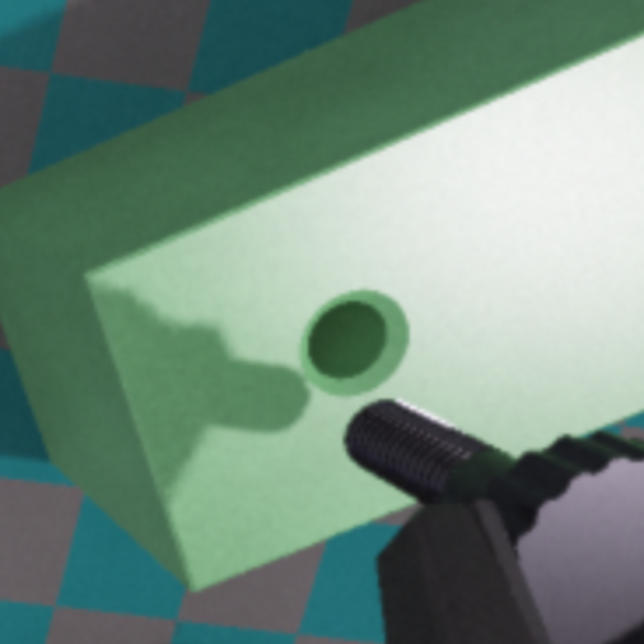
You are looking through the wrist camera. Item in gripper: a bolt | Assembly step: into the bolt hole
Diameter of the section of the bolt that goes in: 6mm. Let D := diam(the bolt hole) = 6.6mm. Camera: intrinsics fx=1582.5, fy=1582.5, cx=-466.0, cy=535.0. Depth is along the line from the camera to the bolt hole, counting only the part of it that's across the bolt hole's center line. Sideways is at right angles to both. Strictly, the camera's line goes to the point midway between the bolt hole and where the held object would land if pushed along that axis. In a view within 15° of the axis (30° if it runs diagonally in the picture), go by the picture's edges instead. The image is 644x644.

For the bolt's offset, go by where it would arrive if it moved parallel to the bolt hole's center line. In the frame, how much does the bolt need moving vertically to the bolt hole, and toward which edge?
5 mm, toward the top edge
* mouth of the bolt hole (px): (354, 343)
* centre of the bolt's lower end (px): (379, 433)
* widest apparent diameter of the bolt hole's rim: 86 px
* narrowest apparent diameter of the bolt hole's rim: 72 px
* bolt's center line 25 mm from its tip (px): (579, 541)
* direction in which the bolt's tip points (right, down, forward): [-0.01, -0.34, 0.94]
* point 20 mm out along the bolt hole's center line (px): (496, 407)
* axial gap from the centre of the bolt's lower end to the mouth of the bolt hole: 8 mm
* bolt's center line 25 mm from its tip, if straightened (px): (579, 541)
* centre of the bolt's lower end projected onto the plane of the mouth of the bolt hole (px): (333, 408)
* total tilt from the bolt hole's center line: 0.0°
